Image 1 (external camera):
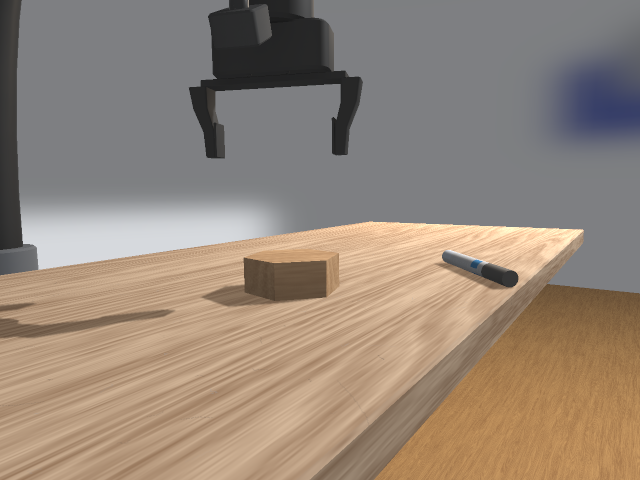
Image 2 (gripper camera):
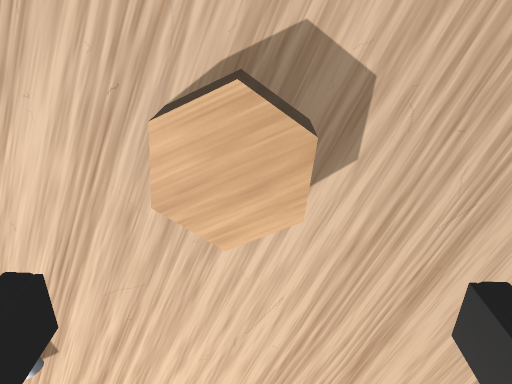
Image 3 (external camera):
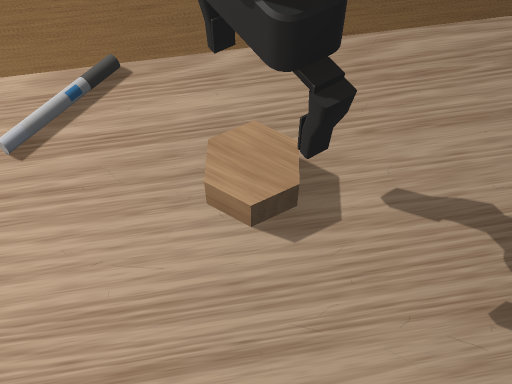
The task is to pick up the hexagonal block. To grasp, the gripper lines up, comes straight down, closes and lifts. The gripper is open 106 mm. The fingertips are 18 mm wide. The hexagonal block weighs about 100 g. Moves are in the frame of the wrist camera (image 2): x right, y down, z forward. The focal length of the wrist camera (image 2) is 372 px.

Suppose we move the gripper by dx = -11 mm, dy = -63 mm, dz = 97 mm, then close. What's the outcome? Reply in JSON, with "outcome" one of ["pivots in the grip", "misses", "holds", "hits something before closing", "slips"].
{"outcome": "holds"}

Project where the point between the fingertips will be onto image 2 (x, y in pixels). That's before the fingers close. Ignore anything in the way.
(234, 127)

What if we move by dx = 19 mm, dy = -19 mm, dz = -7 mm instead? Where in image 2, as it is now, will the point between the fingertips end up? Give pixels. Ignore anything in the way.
(334, 233)
